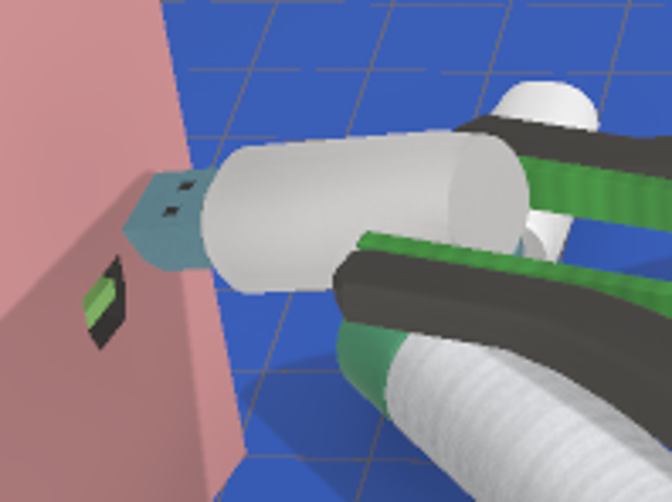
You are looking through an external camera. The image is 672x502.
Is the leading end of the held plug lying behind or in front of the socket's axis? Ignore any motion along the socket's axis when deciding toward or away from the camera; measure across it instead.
in front

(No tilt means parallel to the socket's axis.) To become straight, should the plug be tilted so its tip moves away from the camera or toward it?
It should be tilted so its tip moves toward the camera.

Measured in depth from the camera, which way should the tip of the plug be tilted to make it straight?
Toward the camera

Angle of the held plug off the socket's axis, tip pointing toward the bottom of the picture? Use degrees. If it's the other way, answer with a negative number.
10

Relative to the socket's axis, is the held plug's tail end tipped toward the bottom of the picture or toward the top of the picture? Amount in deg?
up, 10°

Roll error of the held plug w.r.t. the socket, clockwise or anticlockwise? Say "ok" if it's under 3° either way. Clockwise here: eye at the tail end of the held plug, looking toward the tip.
anticlockwise

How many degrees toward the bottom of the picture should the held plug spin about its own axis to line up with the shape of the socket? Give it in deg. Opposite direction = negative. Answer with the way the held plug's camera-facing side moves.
-12

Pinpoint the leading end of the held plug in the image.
(155, 226)

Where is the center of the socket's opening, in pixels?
(107, 306)

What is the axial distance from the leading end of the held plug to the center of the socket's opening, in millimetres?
7.6 mm

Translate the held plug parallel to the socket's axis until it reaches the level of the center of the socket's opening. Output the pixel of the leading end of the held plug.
(89, 215)
